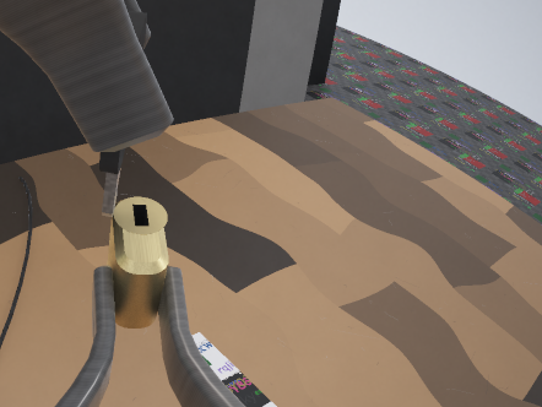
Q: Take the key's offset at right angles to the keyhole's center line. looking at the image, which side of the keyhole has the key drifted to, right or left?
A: left

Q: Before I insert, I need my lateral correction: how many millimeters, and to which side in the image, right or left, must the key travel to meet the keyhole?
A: 7.3 mm, right

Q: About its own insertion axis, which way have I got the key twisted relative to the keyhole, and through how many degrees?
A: Clockwise, through 13 degrees.

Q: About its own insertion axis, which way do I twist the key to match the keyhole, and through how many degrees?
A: Counterclockwise, through 13 degrees.

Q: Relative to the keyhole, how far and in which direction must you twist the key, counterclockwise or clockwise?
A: Twist it 13° counterclockwise.

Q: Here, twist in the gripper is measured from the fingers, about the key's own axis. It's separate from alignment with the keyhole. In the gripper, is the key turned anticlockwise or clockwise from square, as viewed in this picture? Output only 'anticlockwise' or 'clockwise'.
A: clockwise

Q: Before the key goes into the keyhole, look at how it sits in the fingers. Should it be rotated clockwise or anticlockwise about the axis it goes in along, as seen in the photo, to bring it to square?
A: It should be rotated anticlockwise.

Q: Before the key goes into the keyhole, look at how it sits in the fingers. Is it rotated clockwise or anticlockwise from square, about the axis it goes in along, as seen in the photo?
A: It's rotated clockwise from square.

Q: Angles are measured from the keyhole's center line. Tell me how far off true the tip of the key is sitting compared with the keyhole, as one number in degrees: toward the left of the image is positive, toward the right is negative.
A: 2°

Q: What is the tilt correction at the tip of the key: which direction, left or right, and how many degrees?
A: Right, 2°

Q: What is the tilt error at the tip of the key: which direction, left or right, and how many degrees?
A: Left, 2°
